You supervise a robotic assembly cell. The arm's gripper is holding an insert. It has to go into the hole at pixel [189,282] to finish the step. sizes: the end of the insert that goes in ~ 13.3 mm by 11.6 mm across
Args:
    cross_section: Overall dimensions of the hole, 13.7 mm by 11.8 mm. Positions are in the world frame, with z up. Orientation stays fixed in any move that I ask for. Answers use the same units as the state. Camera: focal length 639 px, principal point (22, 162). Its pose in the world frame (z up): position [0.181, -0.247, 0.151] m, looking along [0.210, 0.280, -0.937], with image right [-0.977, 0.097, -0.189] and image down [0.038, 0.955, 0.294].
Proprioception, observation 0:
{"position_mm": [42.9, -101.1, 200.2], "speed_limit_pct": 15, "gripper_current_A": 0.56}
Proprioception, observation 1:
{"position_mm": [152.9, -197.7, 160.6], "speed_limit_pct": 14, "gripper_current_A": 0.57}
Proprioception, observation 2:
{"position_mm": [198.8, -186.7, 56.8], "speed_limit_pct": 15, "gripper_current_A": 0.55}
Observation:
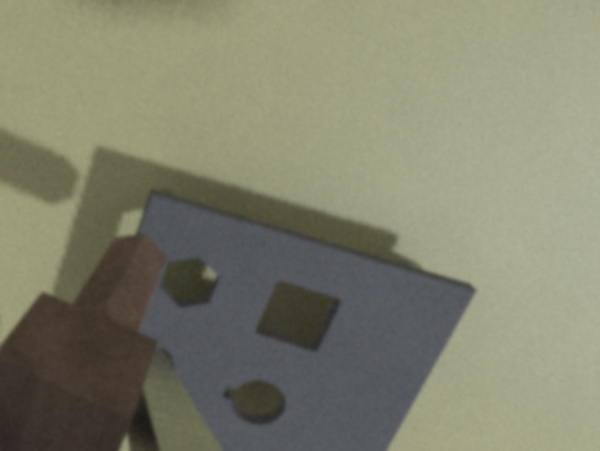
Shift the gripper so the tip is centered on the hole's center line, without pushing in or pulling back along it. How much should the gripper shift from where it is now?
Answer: [-11.2, 9.3, 0.0]

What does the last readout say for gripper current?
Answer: 0.55 A

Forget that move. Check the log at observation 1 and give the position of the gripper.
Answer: [152.9, -197.7, 160.6]

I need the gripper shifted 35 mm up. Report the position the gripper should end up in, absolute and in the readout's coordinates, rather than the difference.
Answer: [198.8, -186.7, 91.8]
